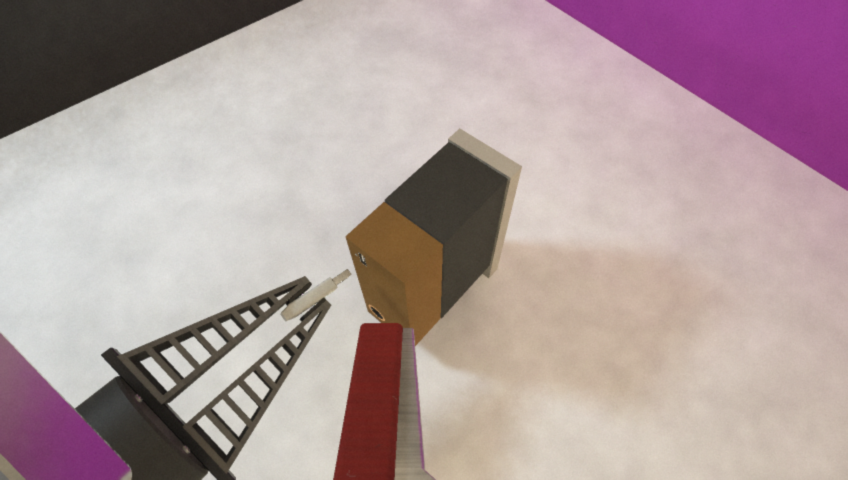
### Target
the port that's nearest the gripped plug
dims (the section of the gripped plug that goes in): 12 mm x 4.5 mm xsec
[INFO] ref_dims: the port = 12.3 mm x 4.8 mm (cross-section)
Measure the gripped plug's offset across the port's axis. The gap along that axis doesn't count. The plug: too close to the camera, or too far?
Too far

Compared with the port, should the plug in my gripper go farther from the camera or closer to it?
It should go closer to the camera.

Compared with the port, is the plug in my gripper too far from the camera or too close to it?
It's too far from the camera.

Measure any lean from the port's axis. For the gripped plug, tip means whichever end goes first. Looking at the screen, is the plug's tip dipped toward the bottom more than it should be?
Yes

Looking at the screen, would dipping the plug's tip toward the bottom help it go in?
No

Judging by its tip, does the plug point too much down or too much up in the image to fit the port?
down
